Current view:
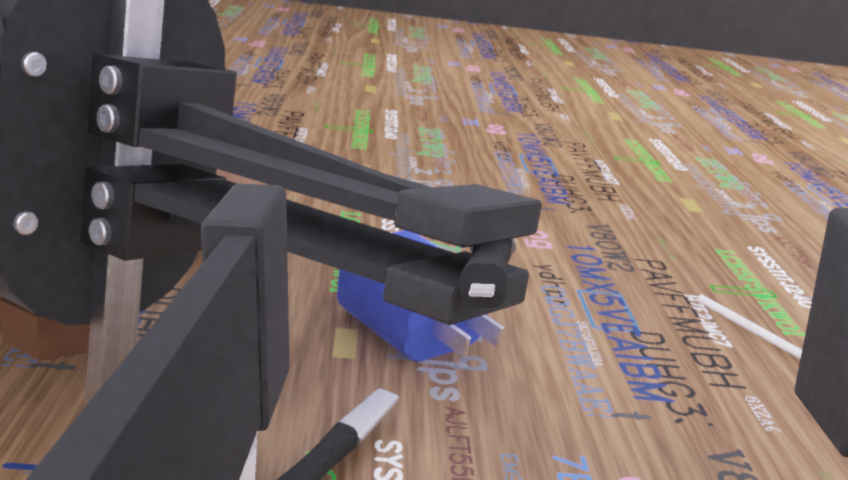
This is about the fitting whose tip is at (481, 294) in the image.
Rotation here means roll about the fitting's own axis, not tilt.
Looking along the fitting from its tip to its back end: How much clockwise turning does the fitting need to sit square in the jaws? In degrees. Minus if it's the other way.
9
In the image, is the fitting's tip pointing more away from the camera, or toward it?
Toward
